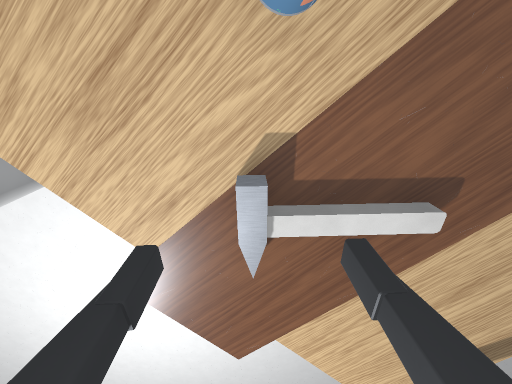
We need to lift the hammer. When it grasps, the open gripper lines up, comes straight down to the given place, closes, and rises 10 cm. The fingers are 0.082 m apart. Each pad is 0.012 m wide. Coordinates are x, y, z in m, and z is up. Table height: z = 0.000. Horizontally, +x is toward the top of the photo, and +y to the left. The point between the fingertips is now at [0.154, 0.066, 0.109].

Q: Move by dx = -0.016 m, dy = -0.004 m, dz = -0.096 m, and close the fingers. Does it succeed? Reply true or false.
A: true

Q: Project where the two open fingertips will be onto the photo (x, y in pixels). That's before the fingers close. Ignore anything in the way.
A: [209, 195] and [300, 192]

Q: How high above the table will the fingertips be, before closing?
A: 0.013 m

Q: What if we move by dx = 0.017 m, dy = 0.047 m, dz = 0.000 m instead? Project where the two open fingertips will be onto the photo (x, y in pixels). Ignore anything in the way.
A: [38, 227] and [239, 221]

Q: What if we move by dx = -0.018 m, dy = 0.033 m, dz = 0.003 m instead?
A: [95, 293] and [270, 287]

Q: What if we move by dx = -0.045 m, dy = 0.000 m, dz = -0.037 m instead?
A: [193, 270] and [310, 266]

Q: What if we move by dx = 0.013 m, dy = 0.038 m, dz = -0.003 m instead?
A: [68, 230] and [259, 225]

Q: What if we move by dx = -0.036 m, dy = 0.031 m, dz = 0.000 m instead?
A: [113, 312] and [272, 306]

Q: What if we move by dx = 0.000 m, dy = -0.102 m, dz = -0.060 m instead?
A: [335, 195] and [447, 192]

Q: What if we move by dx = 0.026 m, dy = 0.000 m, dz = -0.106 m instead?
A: [201, 146] and [298, 144]

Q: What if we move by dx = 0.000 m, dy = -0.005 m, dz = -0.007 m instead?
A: [177, 247] and [346, 242]
